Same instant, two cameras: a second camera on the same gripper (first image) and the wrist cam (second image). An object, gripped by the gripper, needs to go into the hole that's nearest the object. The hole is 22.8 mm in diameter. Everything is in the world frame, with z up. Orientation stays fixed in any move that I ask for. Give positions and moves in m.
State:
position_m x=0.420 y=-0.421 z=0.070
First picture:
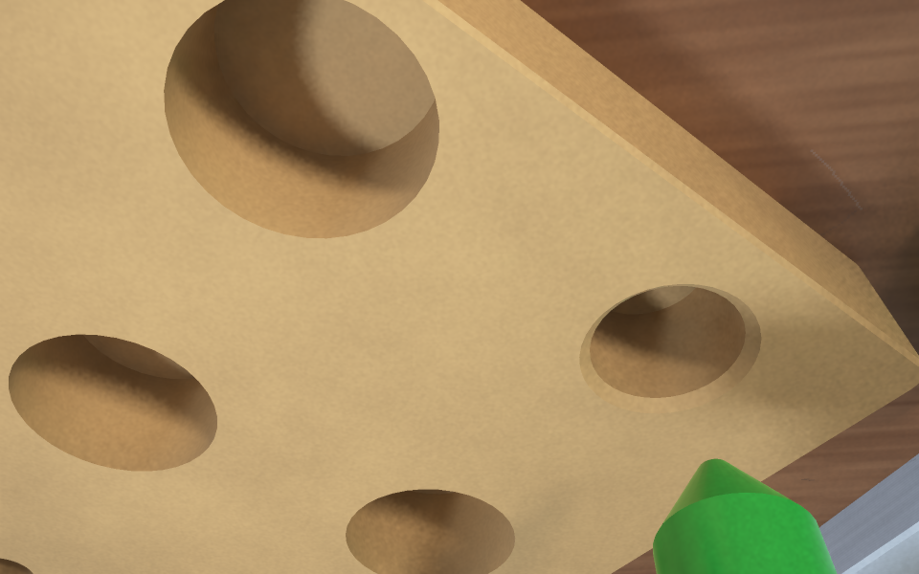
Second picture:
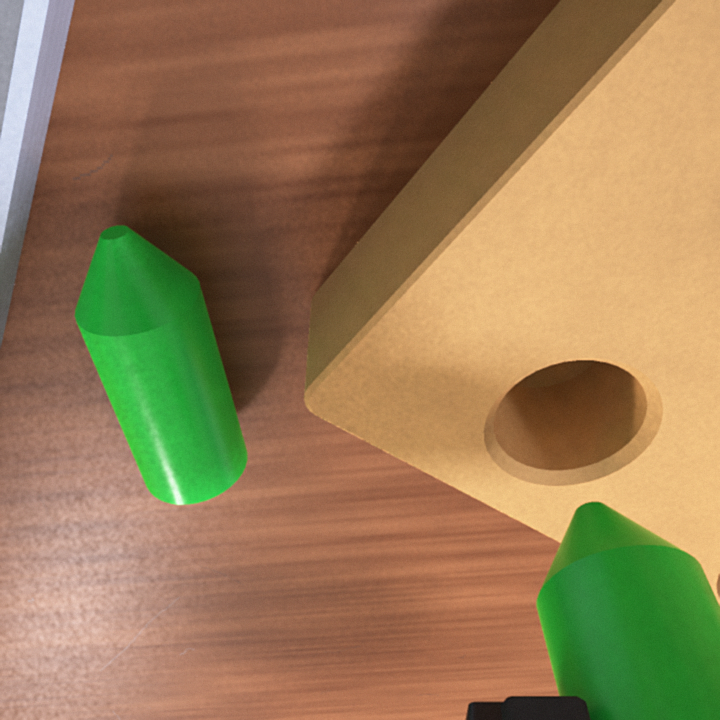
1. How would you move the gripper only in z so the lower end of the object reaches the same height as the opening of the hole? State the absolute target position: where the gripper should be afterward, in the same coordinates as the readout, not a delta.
x=0.420 y=-0.421 z=0.051
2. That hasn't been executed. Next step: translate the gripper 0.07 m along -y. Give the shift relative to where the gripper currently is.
x=0.000 y=-0.070 z=0.000
